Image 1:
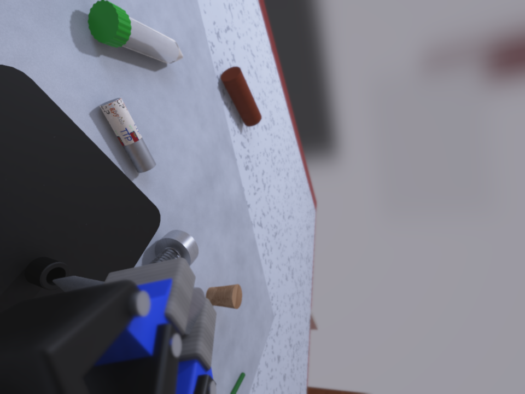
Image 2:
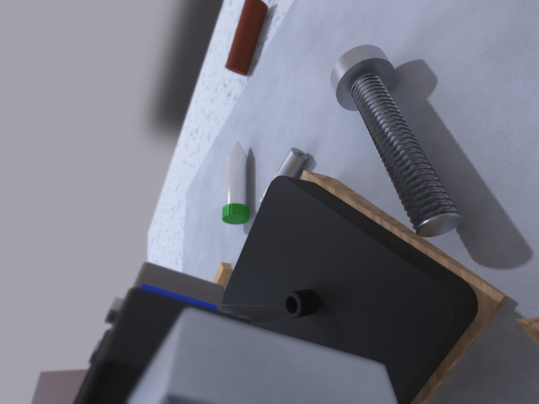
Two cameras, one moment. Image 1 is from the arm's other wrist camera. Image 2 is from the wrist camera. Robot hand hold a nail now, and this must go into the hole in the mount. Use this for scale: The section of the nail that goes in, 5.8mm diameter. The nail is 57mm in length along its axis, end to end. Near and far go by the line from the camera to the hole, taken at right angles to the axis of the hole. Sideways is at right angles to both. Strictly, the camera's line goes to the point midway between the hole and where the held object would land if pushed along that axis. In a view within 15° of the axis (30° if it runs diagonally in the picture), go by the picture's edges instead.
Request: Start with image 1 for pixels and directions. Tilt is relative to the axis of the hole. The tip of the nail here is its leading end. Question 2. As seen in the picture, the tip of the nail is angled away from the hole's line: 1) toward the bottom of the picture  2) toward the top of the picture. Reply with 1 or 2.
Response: 1
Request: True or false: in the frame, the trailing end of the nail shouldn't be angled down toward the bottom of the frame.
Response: False
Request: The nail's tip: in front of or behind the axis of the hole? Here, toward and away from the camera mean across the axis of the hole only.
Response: In front
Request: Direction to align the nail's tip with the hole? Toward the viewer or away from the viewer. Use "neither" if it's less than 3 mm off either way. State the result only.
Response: neither
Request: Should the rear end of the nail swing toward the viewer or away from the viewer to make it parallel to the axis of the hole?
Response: Toward
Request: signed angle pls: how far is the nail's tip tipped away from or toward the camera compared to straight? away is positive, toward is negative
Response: -5°
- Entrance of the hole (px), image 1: (56, 276)
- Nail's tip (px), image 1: (53, 280)
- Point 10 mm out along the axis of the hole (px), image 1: (72, 282)
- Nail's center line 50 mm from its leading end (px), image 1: (171, 305)
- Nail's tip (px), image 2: (285, 313)
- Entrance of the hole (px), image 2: (291, 304)
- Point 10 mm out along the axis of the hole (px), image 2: (272, 308)
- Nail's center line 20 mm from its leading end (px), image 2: (242, 313)
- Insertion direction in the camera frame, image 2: [0.75, 0.10, 0.65]
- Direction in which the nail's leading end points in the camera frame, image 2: [0.77, 0.22, 0.60]
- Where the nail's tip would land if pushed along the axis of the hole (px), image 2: (292, 312)
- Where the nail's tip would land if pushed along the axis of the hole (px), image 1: (47, 278)
